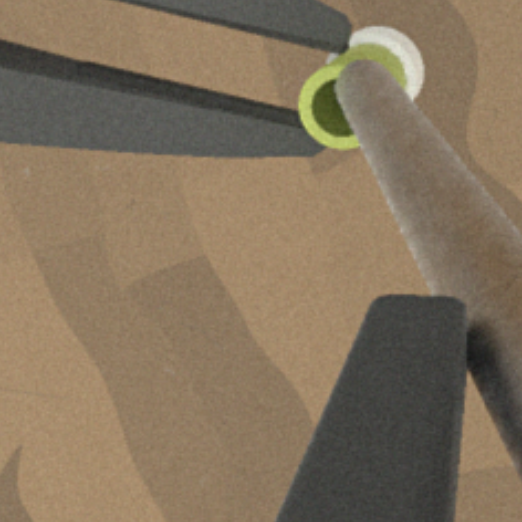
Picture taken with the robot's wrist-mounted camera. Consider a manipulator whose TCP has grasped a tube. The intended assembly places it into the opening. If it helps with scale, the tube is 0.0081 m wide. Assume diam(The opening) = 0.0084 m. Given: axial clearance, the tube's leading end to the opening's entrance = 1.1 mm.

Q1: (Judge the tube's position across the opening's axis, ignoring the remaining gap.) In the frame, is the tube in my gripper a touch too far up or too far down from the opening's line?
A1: up
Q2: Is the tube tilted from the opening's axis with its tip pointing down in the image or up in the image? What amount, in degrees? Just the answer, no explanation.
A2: up, 1 deg
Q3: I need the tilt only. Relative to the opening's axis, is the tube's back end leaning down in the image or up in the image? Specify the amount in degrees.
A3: down, 1 deg
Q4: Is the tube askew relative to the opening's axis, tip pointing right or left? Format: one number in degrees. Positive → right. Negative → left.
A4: -14
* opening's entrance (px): (341, 107)
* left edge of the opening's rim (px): (311, 108)
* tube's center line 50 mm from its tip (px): (411, 161)
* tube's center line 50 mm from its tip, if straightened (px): (293, 159)
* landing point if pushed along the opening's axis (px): (366, 87)
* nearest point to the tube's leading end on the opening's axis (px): (340, 109)
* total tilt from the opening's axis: 14 deg
